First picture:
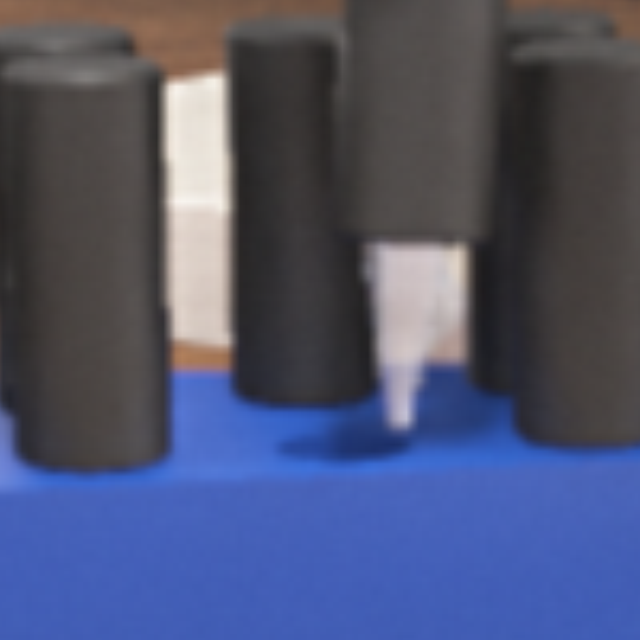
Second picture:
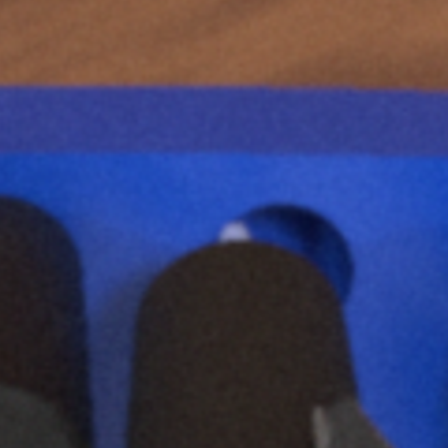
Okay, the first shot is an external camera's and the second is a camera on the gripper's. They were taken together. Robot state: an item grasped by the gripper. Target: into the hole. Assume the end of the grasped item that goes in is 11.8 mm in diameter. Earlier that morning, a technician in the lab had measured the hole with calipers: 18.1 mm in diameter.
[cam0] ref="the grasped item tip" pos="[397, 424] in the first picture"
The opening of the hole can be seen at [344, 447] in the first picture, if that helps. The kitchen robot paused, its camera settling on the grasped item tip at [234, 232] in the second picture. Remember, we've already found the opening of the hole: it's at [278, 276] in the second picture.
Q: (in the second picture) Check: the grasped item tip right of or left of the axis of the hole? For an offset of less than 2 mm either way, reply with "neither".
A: Left

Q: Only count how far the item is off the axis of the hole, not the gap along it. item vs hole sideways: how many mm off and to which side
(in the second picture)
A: 3 mm, left

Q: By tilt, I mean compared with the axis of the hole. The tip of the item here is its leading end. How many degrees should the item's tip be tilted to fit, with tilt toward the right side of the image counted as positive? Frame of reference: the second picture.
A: -6°

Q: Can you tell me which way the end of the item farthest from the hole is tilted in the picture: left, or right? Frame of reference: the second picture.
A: Left

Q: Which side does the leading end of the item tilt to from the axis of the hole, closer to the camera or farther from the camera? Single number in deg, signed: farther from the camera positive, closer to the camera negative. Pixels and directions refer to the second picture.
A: -2

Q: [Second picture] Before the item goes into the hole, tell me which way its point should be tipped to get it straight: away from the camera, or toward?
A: Away

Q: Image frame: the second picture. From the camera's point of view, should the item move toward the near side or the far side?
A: Toward the far side.

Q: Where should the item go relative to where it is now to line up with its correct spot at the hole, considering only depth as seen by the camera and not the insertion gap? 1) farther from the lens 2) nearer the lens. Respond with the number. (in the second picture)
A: 1
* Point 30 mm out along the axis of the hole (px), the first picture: [341, 222]
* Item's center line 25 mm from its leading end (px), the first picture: [410, 233]
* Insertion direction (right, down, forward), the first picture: [0.01, 0.96, 0.29]
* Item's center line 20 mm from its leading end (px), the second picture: [238, 312]
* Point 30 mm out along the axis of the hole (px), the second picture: [318, 387]
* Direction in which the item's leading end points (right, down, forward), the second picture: [0.00, -0.53, 0.85]
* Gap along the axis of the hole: 4 mm
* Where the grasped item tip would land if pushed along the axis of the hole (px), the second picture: [230, 219]
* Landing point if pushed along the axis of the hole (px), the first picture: [397, 457]
